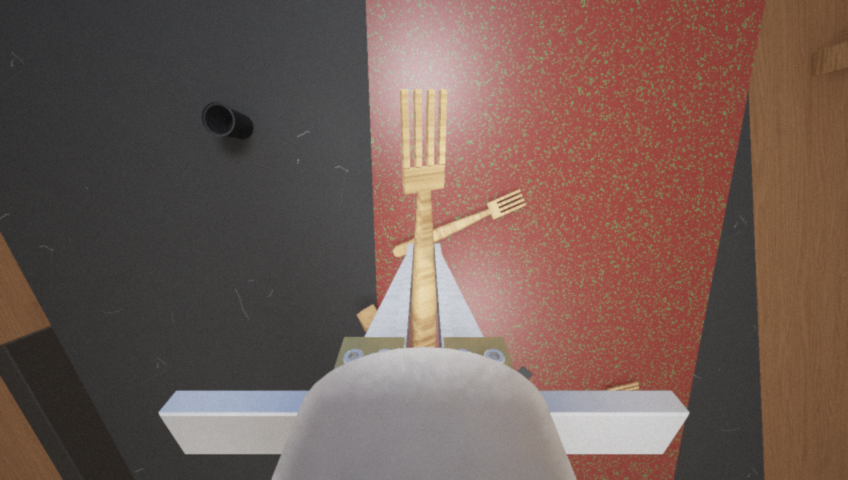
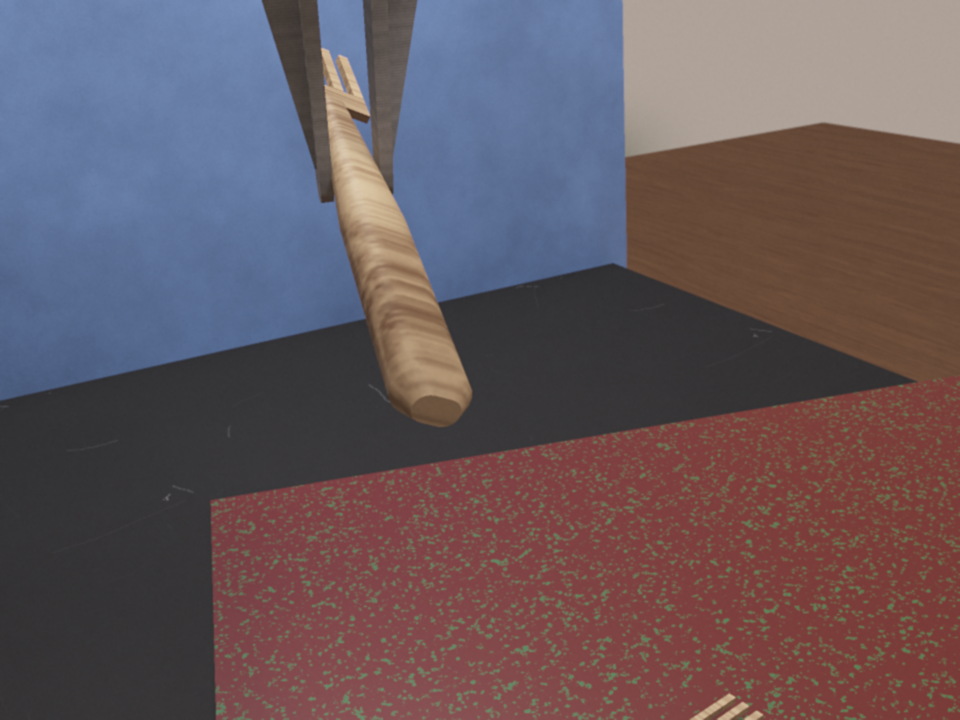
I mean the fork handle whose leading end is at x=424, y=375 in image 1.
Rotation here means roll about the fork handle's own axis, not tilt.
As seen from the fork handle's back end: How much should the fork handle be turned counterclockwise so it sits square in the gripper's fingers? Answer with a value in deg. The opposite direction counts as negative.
-28
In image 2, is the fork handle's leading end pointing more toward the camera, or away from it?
Toward
